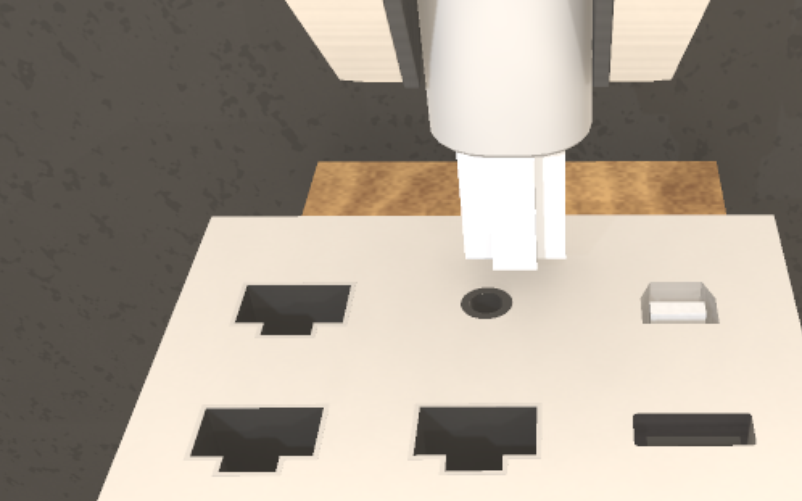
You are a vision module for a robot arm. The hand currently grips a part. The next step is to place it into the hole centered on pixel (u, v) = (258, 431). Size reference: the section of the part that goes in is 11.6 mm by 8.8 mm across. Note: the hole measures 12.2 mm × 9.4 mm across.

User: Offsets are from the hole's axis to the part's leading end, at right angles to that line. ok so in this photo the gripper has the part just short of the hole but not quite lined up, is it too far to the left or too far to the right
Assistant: too far to the right
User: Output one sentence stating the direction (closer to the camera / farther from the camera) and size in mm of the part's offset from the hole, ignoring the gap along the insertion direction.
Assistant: The part is 23 mm farther from the camera.
